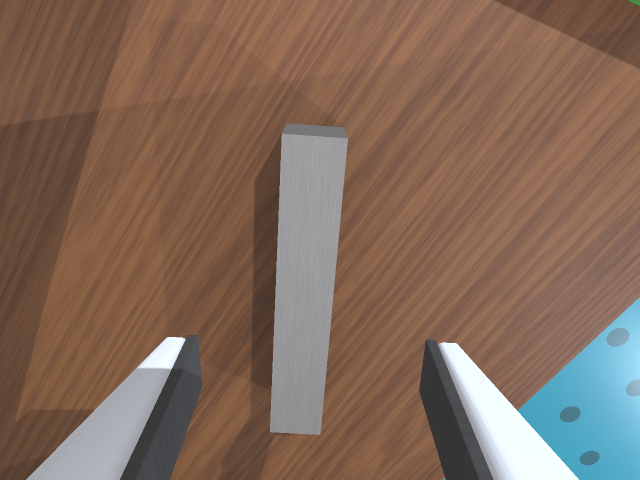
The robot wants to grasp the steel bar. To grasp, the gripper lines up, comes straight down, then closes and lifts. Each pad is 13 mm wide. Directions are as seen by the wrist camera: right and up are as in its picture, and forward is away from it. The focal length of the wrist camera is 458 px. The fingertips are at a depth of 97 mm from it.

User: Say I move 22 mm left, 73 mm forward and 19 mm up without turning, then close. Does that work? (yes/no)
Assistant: no
